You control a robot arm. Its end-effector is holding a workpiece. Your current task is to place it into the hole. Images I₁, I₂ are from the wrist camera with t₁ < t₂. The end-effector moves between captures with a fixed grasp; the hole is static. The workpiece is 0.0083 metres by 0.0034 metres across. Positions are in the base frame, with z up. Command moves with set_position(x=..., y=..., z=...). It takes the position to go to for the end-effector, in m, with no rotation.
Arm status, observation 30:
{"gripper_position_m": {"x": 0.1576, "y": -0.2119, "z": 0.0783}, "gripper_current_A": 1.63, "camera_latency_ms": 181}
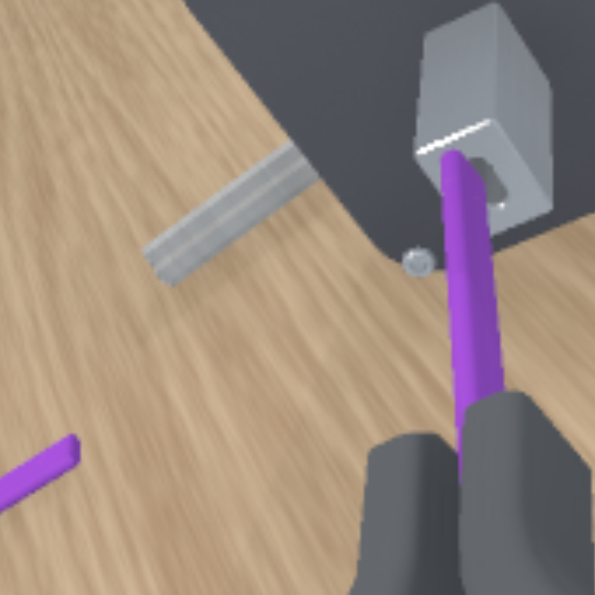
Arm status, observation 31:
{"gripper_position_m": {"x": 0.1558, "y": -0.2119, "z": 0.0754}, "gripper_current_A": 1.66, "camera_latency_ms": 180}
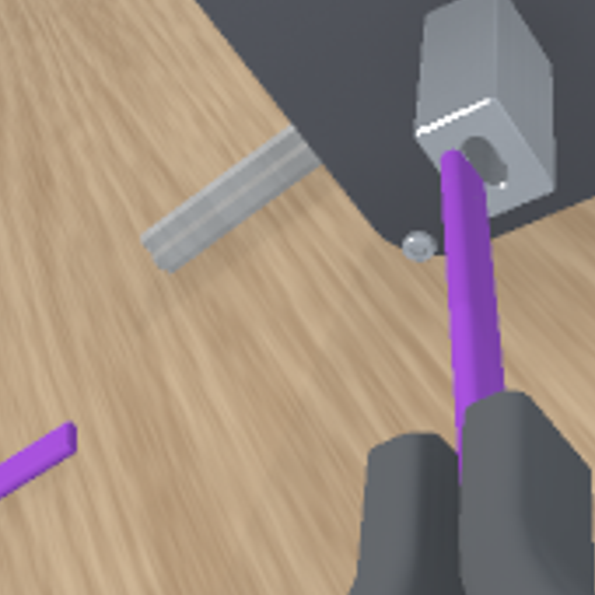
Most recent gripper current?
1.66 A
